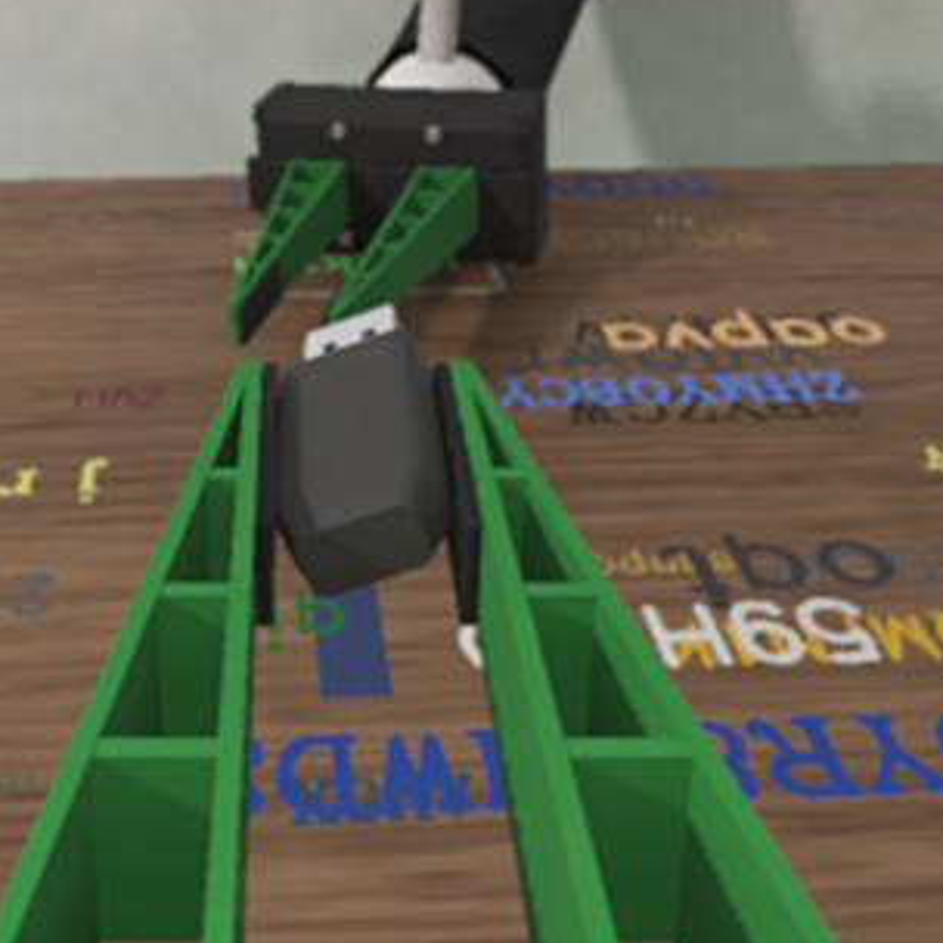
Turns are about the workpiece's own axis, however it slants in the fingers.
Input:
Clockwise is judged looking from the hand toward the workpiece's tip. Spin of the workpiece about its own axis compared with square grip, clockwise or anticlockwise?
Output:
Anticlockwise
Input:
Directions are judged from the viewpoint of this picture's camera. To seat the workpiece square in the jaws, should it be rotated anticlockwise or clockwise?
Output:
Clockwise
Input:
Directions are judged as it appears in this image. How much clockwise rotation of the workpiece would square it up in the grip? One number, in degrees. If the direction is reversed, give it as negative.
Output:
22
